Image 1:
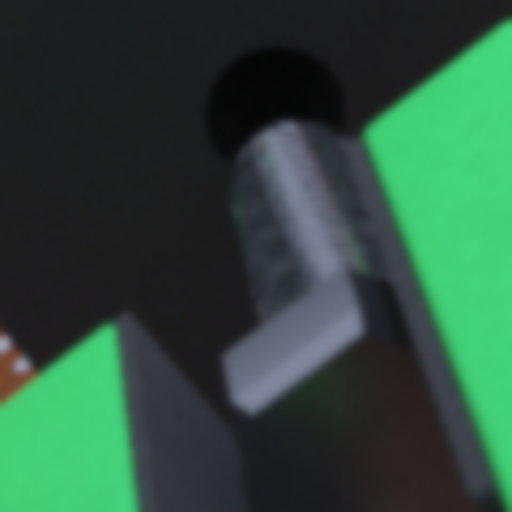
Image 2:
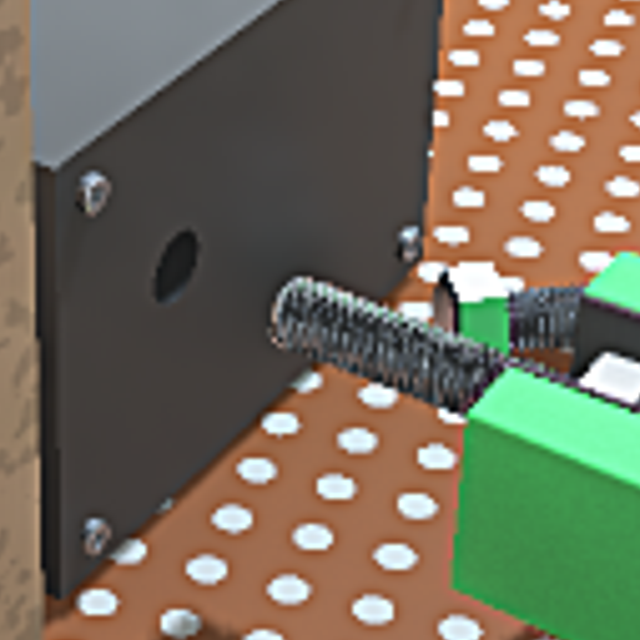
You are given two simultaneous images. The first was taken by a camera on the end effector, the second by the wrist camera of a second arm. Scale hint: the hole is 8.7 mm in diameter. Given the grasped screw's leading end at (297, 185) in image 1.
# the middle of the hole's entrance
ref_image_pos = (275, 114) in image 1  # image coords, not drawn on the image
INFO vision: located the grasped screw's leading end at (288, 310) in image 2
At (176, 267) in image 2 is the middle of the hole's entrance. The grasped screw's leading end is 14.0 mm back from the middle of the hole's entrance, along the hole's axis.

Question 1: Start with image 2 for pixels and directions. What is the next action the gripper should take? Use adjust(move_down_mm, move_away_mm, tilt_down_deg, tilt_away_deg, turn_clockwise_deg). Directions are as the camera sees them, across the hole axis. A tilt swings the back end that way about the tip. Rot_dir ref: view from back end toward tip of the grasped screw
adjust(0.0, 0.0, 0, 0, 0)

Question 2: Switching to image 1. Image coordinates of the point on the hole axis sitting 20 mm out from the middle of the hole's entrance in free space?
(307, 218)

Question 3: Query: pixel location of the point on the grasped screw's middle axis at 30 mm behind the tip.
(355, 379)

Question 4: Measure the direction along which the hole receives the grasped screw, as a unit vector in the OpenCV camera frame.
[0.00, -0.35, 0.94]

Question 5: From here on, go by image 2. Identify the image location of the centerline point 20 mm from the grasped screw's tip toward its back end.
(459, 375)

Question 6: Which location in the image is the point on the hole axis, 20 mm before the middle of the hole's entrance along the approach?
(338, 328)

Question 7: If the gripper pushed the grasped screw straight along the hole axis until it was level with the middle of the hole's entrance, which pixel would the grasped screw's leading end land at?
(176, 268)

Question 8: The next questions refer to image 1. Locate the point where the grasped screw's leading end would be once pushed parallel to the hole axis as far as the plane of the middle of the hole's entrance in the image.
(276, 114)
